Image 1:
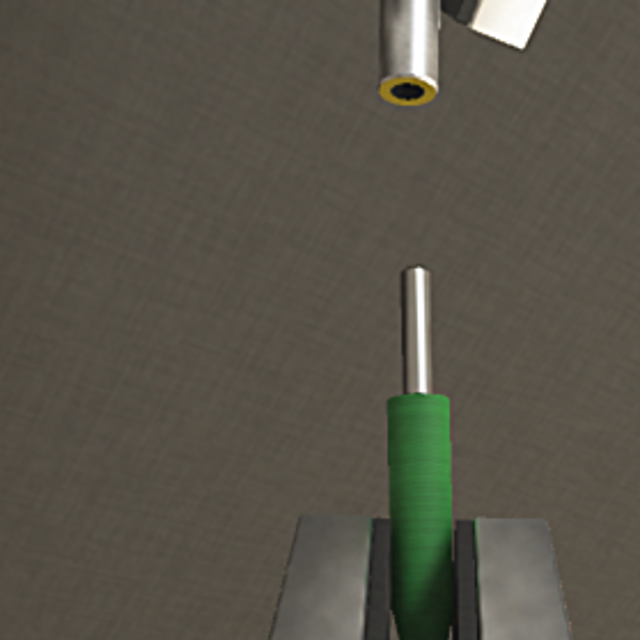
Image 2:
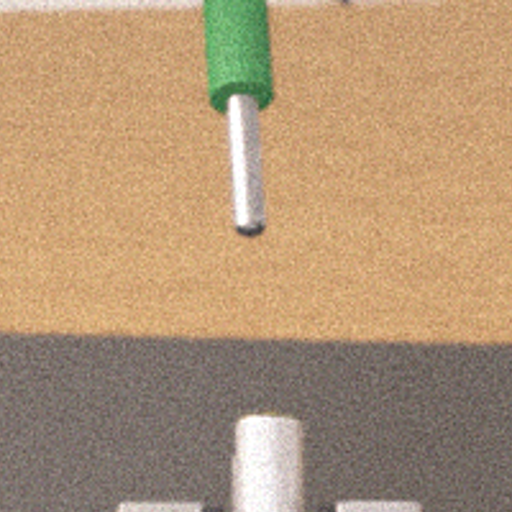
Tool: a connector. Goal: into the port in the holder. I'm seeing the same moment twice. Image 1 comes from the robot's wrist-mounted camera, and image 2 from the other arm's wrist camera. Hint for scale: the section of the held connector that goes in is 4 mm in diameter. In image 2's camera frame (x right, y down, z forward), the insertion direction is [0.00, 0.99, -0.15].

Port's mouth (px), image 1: (407, 91)
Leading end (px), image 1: (414, 269)
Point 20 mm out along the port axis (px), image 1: (404, 231)
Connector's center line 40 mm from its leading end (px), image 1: (422, 563)
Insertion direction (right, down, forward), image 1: [0.02, -0.99, 0.13]
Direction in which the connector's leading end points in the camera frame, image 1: [-0.03, -1.00, 0.08]
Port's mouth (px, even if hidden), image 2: (269, 423)
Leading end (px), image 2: (250, 233)
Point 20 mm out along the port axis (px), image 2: (268, 265)
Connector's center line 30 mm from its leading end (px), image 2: (235, 12)
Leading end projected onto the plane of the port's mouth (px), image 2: (250, 425)
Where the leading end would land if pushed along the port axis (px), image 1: (417, 98)

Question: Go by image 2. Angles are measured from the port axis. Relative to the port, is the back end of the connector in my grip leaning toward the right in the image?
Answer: No

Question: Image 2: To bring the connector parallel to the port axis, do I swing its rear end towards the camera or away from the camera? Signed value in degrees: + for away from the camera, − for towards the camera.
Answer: -1.2

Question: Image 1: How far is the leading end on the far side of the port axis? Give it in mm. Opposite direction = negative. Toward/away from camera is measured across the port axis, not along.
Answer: 1.9

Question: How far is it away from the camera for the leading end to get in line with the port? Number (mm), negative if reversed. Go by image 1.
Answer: -1.9
